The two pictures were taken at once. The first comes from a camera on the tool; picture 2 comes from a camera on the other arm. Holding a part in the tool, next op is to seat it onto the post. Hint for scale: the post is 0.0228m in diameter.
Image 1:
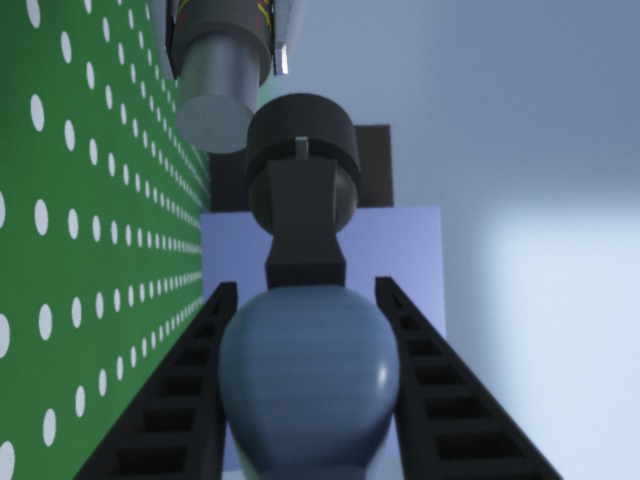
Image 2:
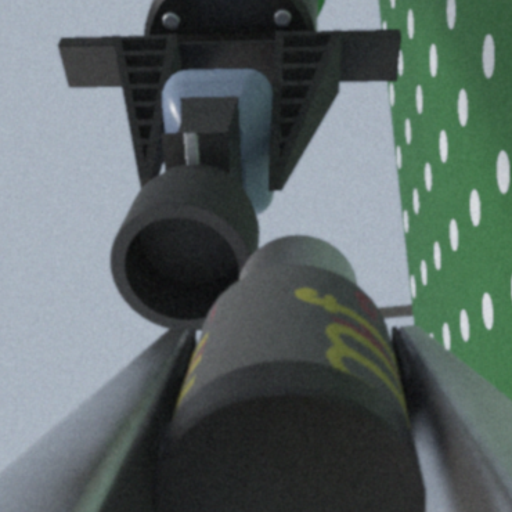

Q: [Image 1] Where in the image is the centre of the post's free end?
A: (217, 125)

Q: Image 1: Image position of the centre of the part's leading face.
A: (301, 138)

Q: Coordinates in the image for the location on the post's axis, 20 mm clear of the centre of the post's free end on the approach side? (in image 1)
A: (213, 181)

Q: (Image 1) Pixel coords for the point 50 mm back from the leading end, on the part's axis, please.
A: (306, 284)

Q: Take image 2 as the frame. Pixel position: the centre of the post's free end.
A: (297, 292)

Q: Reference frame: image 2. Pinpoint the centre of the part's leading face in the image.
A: (181, 271)

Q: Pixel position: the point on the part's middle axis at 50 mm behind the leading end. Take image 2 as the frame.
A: (210, 179)

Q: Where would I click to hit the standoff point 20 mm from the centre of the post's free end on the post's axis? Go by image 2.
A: (299, 258)

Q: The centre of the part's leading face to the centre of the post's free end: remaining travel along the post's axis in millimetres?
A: 7.3 mm

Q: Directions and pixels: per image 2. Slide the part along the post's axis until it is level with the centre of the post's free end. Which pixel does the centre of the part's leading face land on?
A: (175, 283)

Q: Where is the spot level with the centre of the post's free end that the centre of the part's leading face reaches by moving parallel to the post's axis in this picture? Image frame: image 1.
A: (300, 119)

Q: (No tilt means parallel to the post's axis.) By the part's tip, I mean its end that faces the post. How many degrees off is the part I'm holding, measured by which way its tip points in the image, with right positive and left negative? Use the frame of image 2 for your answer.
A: 2°

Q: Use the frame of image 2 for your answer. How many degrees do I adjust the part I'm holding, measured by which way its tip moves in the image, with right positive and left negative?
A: -2°

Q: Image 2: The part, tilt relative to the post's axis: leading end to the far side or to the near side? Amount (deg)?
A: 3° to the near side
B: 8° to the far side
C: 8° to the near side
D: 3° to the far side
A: B

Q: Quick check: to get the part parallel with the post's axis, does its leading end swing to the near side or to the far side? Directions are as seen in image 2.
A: near side

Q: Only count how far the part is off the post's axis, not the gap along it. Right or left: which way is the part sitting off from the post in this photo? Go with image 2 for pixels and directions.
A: left

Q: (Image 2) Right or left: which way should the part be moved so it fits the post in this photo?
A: right

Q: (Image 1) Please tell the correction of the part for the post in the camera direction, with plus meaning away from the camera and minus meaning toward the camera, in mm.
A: +4.1 mm

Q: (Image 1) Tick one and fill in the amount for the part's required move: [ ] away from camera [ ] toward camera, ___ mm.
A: Away from camera, 4.1 mm

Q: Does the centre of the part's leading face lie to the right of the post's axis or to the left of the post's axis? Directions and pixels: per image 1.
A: right

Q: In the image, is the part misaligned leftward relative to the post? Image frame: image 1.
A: No
